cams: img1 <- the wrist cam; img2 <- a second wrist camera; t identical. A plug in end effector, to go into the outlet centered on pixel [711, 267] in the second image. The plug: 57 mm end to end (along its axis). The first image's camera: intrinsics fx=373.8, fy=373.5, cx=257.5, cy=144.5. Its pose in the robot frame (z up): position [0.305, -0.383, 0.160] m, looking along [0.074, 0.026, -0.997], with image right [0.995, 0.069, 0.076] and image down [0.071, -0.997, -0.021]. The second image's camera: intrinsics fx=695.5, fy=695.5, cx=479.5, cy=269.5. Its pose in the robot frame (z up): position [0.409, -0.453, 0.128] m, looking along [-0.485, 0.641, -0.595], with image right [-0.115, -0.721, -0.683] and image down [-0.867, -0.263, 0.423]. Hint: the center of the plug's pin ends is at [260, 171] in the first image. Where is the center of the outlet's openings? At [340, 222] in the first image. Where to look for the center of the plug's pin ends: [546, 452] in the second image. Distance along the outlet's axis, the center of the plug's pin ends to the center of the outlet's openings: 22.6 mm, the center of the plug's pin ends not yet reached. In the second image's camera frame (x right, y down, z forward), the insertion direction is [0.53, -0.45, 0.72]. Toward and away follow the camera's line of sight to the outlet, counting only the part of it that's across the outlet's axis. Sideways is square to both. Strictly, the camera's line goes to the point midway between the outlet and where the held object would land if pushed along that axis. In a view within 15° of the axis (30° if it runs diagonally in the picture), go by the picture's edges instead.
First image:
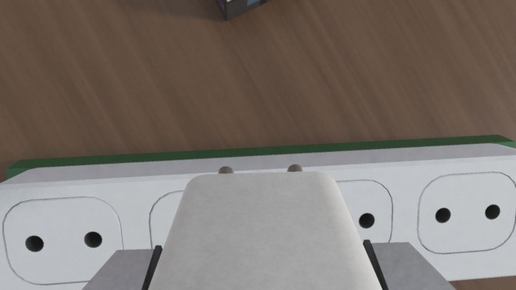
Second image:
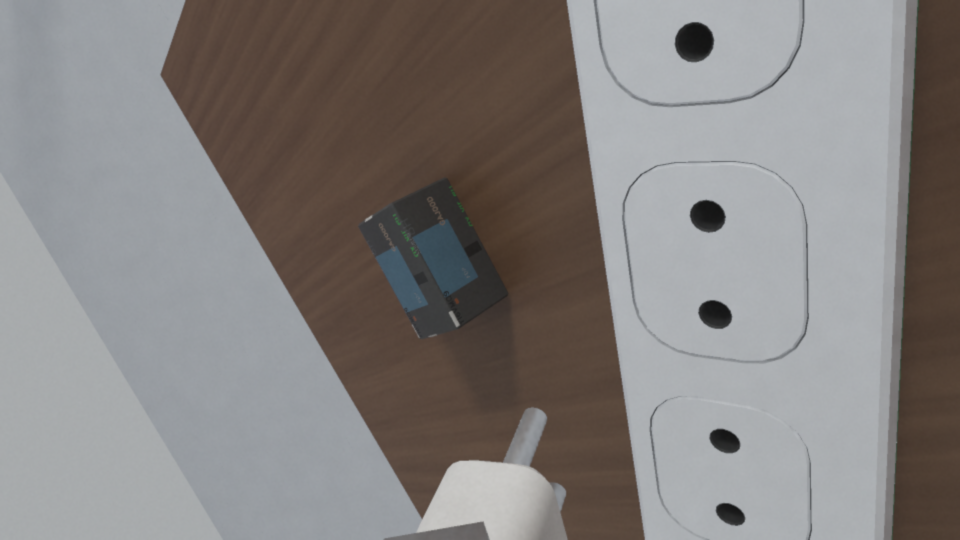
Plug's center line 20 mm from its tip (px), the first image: [261, 210]
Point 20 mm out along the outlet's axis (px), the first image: [360, 247]
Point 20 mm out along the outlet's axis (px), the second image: [673, 325]
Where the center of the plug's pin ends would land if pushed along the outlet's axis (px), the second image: [595, 385]
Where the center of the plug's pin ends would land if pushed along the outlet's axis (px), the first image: [254, 154]
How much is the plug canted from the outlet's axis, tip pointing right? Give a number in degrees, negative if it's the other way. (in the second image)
-12
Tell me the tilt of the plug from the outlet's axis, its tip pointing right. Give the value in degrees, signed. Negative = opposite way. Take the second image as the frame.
-12
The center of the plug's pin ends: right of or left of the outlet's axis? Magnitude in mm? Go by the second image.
Left, 5 mm
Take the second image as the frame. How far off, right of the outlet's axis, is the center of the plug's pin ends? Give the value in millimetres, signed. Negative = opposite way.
-5
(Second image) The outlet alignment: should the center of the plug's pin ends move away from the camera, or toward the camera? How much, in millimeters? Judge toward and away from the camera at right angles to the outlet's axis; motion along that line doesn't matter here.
Toward, 39 mm
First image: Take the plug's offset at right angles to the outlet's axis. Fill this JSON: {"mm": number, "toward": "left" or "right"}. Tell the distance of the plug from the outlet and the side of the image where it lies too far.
{"mm": 31, "toward": "left"}
